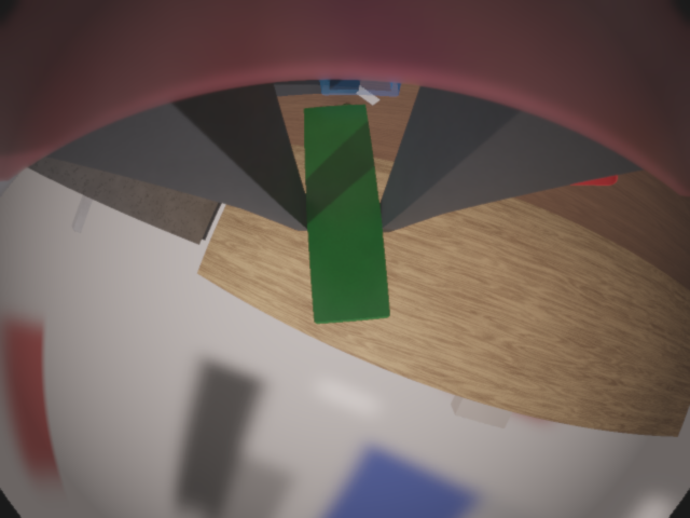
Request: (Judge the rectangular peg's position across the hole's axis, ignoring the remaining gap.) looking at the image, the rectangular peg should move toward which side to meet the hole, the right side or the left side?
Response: the right side
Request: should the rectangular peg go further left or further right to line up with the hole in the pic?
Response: further right
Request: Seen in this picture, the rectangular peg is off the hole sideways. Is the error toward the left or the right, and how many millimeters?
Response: Toward the left, 14.1 mm
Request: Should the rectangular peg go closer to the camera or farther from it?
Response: Closer
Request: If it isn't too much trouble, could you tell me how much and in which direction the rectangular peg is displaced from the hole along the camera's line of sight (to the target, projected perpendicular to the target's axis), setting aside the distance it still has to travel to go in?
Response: 17.2 mm away from the camera
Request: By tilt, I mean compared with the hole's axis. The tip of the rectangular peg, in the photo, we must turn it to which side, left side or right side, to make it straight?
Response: right
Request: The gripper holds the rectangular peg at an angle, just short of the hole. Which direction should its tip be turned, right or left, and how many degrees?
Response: Right, 6 degrees
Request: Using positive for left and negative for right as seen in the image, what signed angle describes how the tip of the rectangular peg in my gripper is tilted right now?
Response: 6°
